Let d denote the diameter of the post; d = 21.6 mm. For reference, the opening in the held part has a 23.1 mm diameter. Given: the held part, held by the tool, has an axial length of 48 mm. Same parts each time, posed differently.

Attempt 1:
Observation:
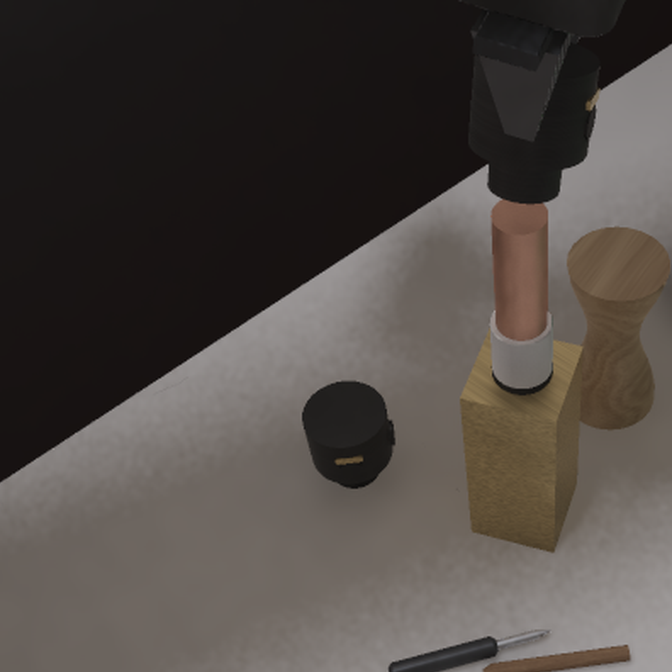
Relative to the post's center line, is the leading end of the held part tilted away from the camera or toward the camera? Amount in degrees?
16.8° toward
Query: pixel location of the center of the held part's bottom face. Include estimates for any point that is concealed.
[523, 188]
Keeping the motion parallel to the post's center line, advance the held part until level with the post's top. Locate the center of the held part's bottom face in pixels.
[523, 231]

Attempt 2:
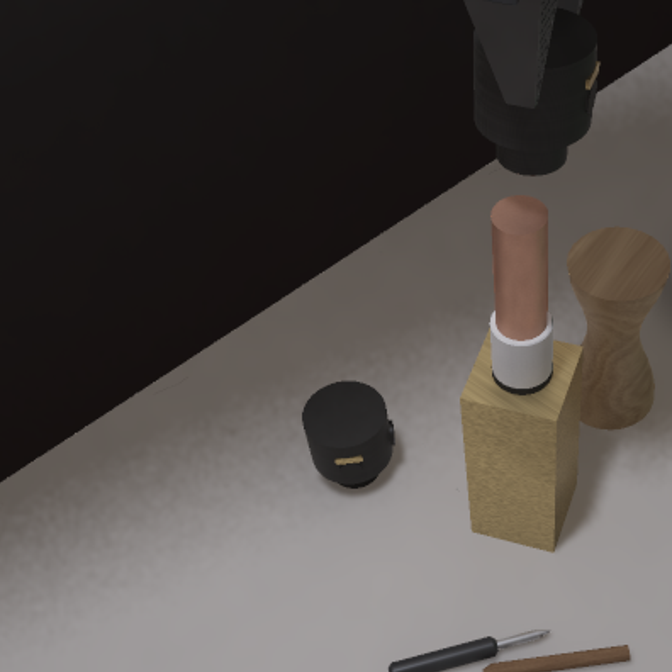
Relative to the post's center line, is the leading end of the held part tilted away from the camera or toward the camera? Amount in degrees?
5.2° toward
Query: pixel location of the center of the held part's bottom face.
[531, 155]
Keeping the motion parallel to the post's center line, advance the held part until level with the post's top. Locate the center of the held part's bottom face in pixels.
[532, 198]

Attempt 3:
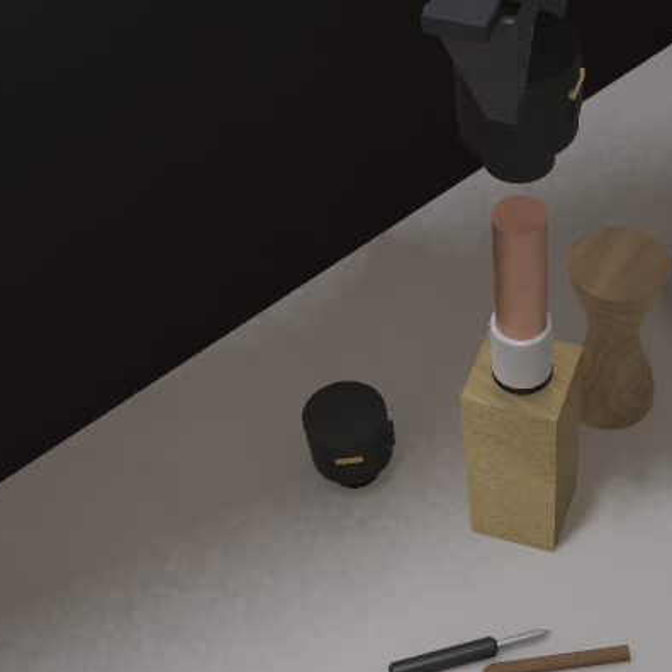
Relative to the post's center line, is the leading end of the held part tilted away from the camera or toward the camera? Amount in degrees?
0.0°
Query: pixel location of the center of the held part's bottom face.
[519, 159]
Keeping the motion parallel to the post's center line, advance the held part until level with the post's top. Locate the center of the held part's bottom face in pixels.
[520, 215]

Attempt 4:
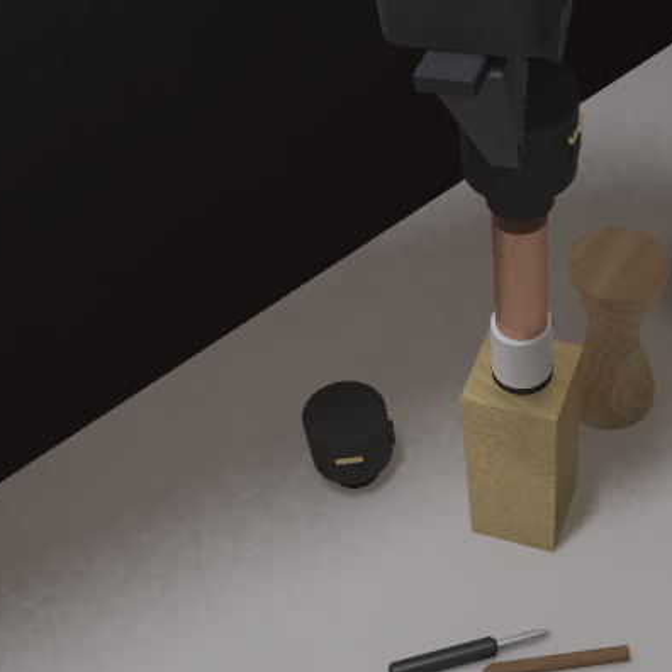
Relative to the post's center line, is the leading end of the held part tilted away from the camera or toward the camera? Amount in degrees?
0.0°
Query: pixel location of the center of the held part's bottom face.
[520, 198]
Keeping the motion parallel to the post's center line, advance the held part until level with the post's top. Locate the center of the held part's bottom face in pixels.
[520, 210]

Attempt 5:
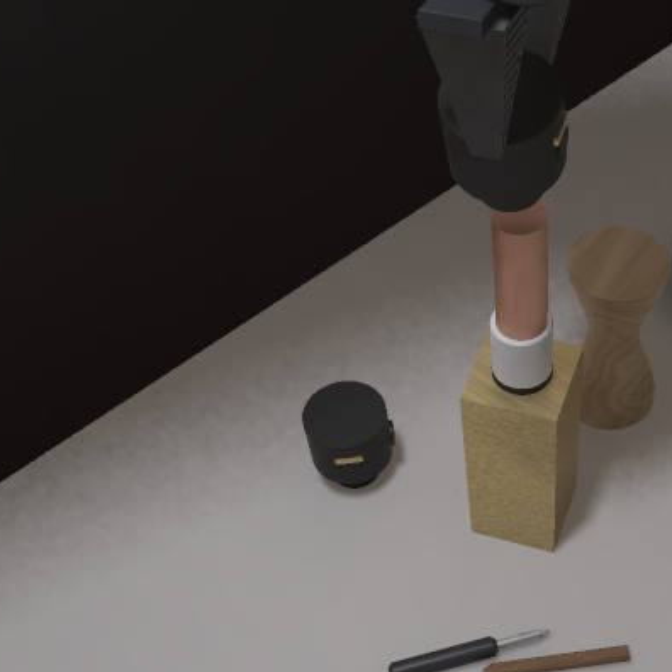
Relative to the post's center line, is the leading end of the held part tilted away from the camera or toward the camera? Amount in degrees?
11.6° away
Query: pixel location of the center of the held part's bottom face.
[511, 183]
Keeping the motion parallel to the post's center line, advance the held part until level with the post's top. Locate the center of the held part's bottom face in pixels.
[511, 211]

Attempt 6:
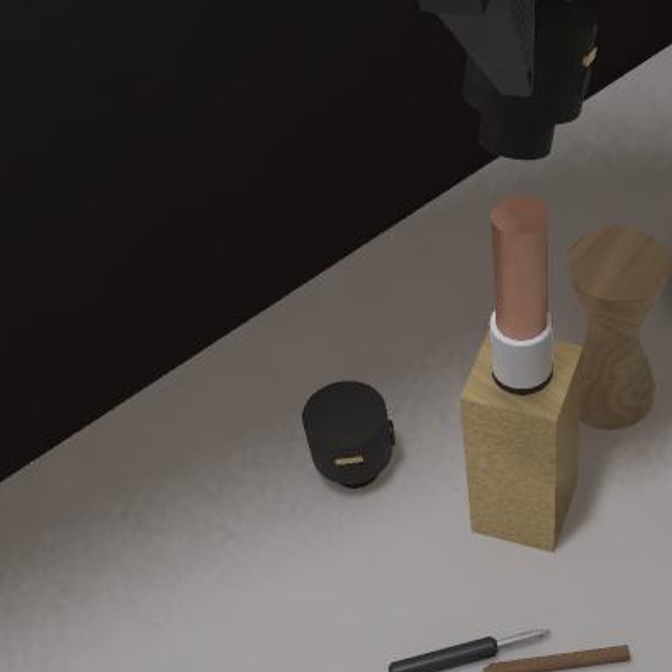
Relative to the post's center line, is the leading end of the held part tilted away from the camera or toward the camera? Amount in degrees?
18.8° toward
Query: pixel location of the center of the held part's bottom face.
[514, 145]
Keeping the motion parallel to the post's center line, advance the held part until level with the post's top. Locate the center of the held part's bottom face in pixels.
[515, 210]

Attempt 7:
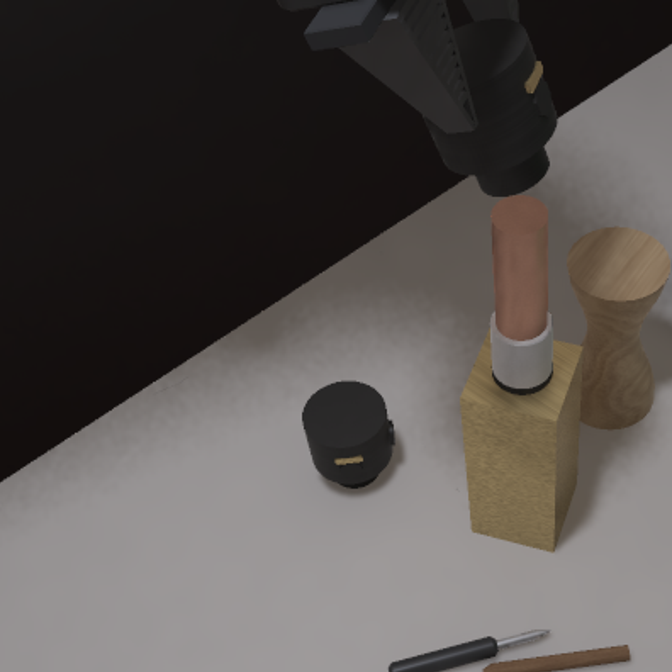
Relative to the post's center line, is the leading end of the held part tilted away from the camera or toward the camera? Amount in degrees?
6.4° toward
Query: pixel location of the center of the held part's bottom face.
[514, 173]
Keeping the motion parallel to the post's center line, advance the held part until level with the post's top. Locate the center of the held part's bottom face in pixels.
[516, 234]

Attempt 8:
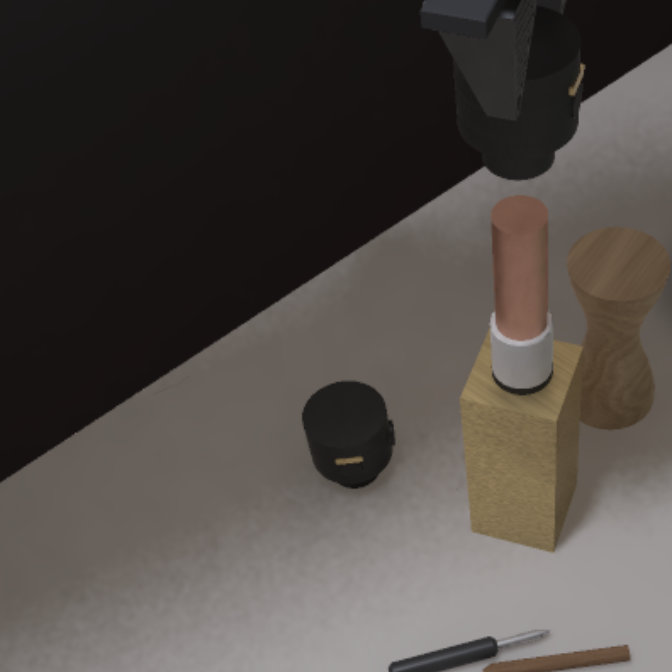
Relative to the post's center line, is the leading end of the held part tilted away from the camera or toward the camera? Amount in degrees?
0.0°
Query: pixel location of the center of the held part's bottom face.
[518, 156]
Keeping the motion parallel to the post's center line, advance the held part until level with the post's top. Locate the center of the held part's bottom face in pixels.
[519, 214]
